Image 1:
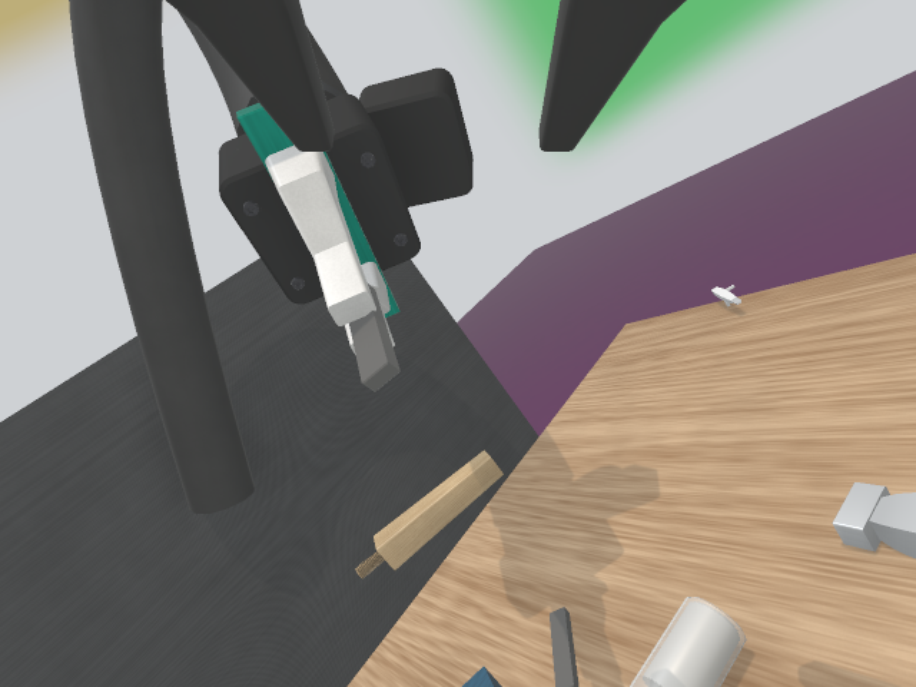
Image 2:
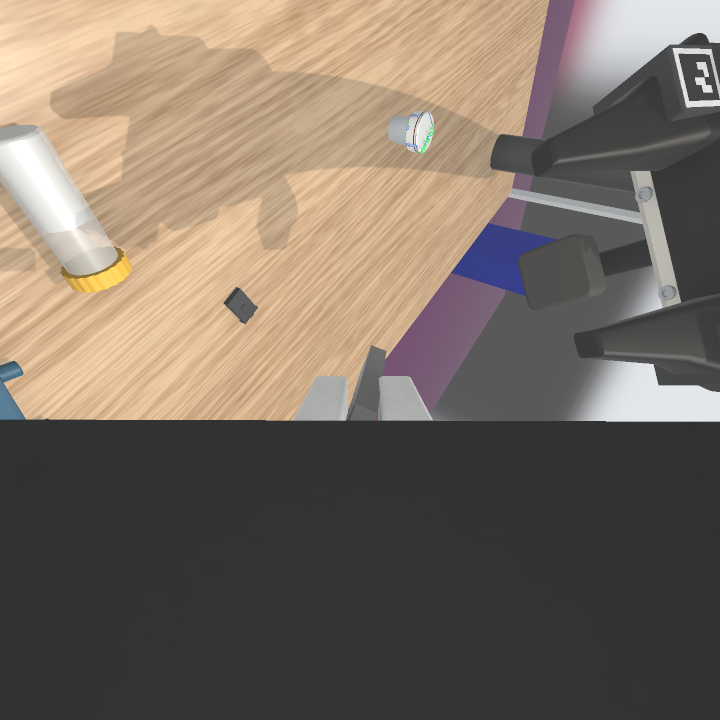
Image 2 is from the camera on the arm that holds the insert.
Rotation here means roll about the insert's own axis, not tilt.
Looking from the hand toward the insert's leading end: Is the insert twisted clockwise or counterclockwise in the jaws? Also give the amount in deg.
21° clockwise
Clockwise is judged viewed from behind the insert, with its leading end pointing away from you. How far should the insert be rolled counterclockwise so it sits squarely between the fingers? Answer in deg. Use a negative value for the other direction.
+21
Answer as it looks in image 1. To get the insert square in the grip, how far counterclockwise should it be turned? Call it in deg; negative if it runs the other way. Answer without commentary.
-21
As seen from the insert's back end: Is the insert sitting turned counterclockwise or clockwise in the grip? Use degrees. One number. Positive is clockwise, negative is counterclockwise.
+21
